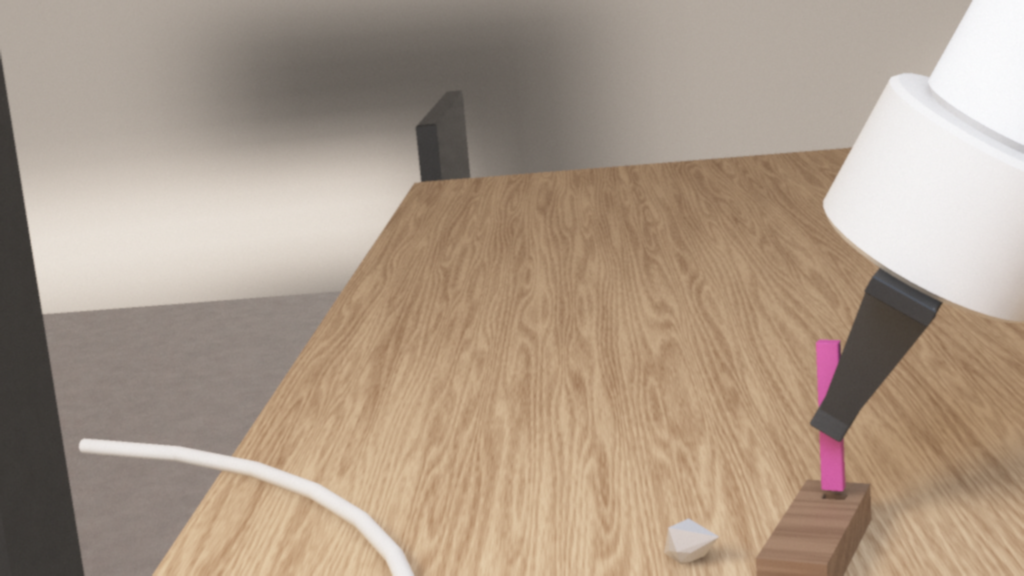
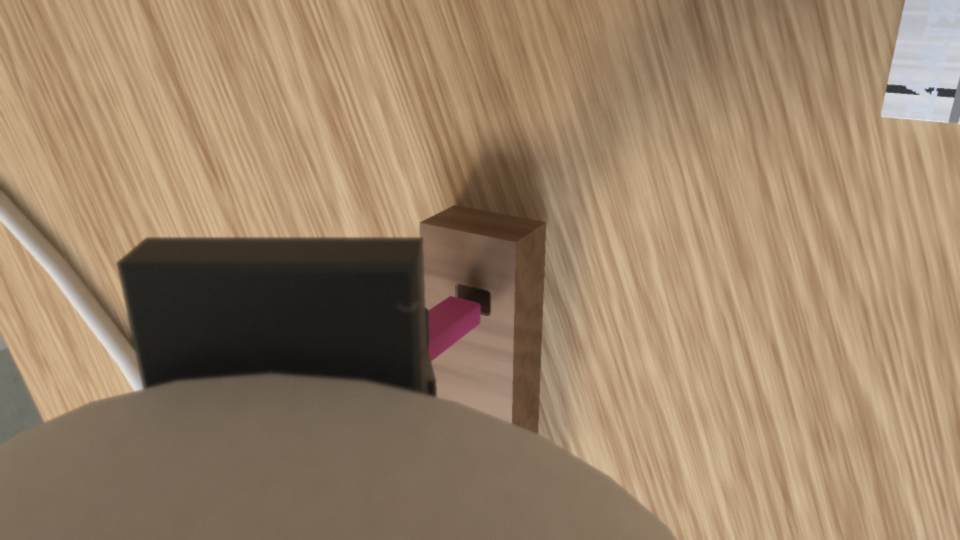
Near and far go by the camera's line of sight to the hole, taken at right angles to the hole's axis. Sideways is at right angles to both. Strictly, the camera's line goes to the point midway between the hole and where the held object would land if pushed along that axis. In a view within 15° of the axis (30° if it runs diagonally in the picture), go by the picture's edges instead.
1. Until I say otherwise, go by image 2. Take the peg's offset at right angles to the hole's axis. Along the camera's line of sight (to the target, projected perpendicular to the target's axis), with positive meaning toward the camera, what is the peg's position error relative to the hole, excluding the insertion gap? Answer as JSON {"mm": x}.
{"mm": -0.6}

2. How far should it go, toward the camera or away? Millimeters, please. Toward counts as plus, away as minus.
+0.6 mm

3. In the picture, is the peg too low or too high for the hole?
It's too low in the picture.

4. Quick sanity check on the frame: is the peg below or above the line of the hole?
Below

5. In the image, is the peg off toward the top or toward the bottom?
Bottom
